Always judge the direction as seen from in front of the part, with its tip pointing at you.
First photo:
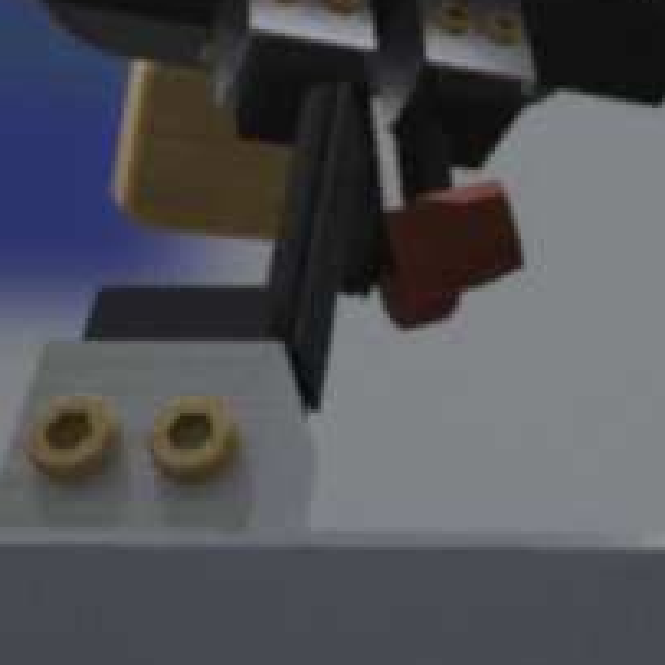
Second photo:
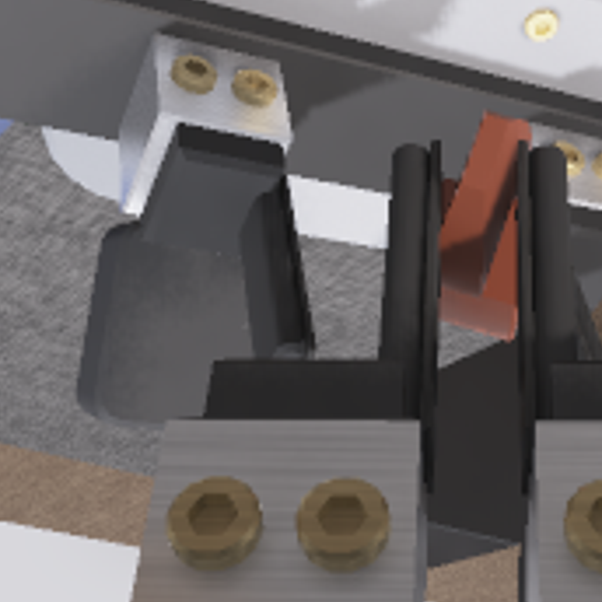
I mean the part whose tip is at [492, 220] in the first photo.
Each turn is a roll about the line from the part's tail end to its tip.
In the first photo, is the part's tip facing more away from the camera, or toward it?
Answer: toward
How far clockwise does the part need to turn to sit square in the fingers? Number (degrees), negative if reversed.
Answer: 17
